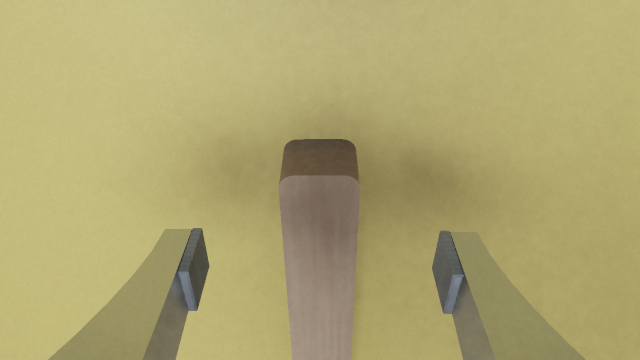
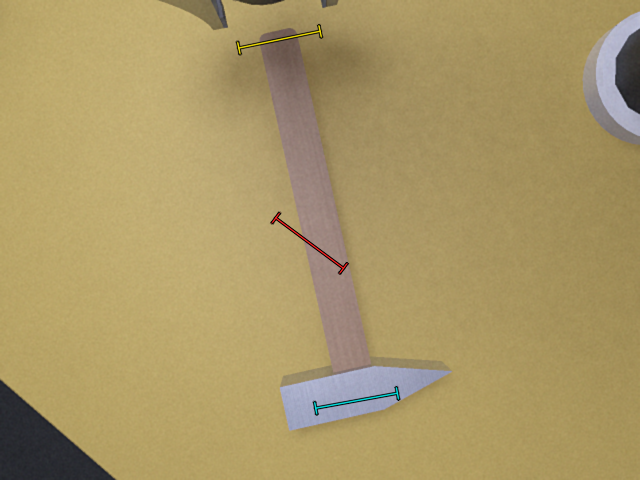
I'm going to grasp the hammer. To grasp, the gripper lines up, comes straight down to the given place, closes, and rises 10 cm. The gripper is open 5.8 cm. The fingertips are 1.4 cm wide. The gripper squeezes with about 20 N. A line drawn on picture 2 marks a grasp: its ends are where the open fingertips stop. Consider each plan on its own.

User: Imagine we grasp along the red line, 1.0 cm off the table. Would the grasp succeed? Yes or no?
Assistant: No

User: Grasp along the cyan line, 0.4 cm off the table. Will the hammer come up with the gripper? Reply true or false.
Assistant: false

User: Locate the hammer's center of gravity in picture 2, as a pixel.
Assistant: (346, 364)
